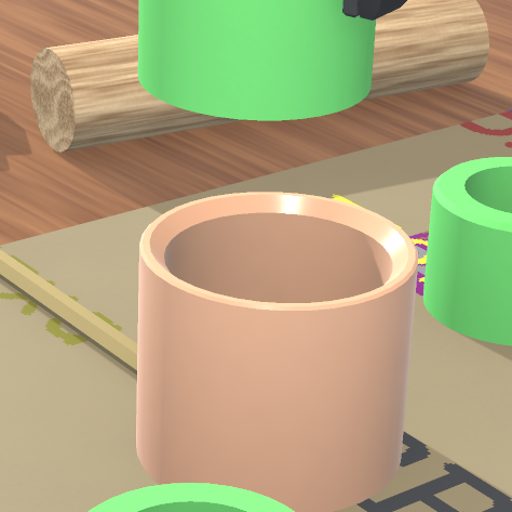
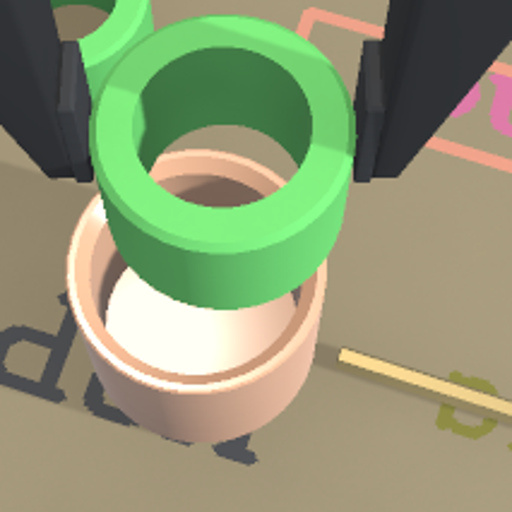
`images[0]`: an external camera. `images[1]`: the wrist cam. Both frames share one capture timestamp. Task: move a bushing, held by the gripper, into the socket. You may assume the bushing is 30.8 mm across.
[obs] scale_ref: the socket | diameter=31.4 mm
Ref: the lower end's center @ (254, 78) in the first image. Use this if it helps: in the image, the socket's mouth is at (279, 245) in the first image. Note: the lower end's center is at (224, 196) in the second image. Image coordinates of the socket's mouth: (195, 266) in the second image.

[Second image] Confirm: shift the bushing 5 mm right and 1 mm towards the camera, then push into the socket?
No. That move goes the wrong way. Move the bushing 5 mm left and 1 mm towards the camera. Then push it straight in.
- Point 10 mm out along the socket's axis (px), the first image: (282, 177)
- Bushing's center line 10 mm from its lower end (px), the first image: (258, 5)
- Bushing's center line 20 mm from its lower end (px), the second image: (222, 126)
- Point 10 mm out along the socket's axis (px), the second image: (193, 241)
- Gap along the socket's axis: 23 mm
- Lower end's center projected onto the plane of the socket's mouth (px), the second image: (227, 260)
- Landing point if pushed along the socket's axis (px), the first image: (247, 239)
